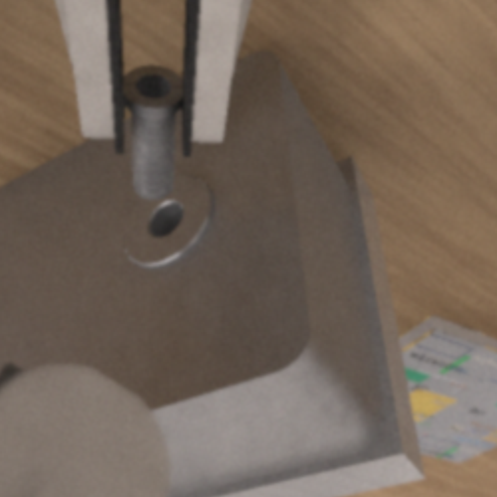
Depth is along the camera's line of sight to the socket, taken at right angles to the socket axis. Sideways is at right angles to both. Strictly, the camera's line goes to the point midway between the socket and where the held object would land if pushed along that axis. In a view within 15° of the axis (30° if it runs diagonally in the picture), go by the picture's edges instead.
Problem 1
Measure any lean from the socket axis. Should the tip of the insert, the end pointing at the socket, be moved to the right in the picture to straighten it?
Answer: Yes

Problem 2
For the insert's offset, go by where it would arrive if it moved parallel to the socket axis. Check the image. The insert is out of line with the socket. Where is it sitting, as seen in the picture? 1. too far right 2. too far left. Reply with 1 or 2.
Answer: 1

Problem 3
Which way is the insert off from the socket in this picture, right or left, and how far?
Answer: Right, 3 mm

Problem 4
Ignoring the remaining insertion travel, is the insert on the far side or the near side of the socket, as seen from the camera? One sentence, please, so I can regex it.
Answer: It is on the near side.
